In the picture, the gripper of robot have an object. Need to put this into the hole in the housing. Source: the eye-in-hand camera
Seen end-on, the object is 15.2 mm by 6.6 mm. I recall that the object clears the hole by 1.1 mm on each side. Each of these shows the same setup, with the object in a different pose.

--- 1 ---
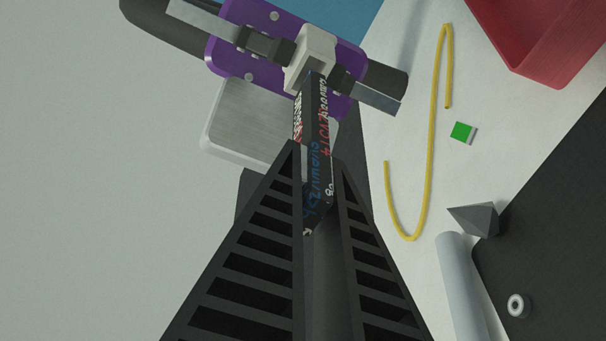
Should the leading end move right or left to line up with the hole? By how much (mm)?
0.0 mm
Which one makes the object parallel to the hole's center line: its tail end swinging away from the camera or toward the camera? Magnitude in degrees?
0°
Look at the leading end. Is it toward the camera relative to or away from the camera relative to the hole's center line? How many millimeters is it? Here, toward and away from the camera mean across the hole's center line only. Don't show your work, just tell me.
0.0 mm

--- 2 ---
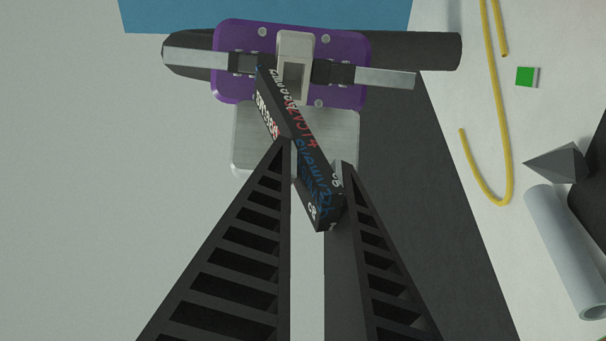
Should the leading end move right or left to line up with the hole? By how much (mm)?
12.2 mm right
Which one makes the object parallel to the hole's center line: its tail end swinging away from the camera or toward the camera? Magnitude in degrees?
1° toward
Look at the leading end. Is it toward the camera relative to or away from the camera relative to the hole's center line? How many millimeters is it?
3.7 mm toward

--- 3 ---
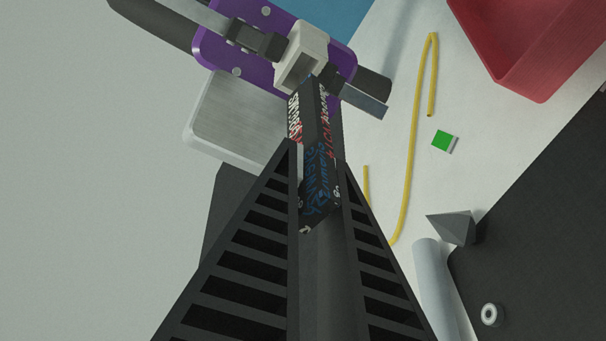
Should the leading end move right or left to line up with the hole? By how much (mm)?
1.8 mm left
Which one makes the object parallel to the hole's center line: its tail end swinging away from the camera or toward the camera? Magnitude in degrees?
1° away
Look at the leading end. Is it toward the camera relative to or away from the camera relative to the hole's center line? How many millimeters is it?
3.9 mm away
